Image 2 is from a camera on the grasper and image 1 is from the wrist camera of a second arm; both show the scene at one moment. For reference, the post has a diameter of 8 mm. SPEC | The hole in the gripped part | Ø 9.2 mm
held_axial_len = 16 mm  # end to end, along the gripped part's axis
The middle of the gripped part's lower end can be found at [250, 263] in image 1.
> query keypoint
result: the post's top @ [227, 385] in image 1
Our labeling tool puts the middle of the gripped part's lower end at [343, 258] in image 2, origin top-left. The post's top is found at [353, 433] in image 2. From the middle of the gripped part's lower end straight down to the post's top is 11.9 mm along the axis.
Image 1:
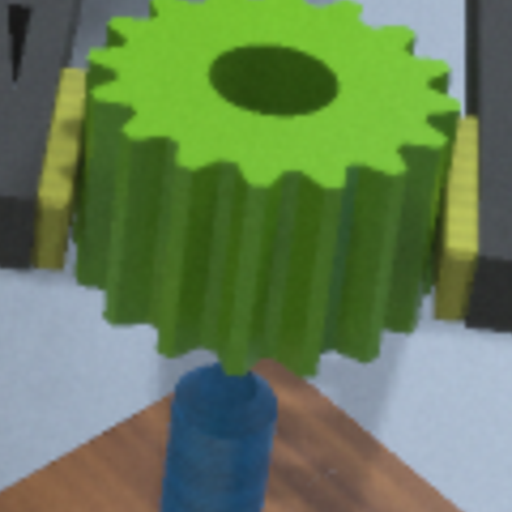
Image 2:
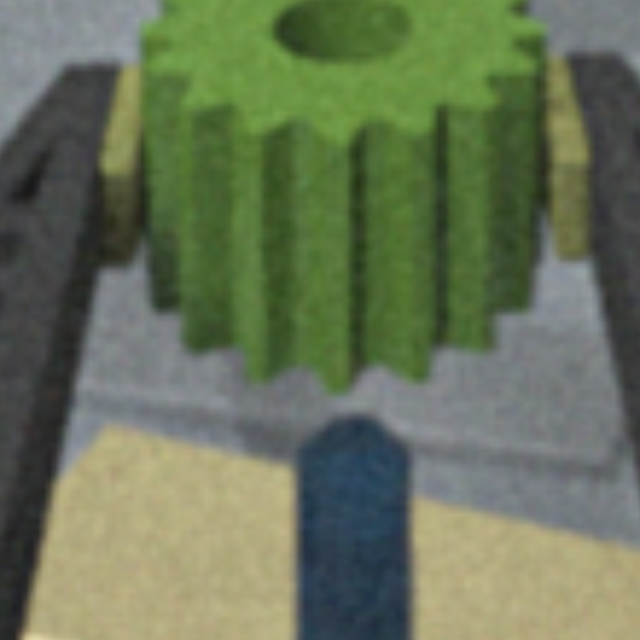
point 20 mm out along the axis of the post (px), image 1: [253, 184]
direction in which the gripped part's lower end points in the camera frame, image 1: [-0.06, 0.87, 0.48]
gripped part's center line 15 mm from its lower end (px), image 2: [343, 41]
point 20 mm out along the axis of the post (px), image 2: [351, 130]
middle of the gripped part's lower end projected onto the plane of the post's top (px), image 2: [344, 439]
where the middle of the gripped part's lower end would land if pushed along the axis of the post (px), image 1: [235, 380]
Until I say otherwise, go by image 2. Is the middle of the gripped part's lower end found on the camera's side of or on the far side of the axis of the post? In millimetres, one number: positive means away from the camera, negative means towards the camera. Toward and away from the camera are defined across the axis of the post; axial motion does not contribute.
-0.6
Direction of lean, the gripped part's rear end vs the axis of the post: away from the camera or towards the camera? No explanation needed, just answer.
towards
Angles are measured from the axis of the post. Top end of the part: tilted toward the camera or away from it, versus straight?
Toward
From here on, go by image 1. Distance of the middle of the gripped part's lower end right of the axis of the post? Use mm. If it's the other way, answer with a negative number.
+0.5
